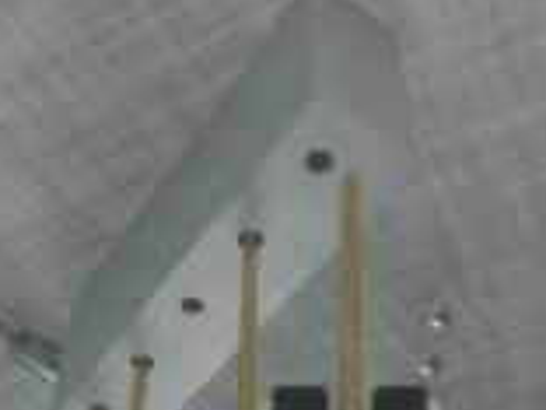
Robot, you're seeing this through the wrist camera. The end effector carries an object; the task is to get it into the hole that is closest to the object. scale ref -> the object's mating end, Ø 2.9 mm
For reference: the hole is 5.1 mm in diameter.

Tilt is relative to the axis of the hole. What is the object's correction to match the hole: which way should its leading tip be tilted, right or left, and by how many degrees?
Left, 3 degrees
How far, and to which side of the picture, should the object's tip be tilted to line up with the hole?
3° to the left
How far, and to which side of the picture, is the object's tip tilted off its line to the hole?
3° to the right
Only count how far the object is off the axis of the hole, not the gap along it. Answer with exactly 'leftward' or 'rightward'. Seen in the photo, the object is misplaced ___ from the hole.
rightward
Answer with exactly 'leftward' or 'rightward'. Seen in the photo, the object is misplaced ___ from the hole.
rightward
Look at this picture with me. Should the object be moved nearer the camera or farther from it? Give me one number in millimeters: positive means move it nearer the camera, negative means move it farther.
-7 mm
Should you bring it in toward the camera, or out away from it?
Out away from it
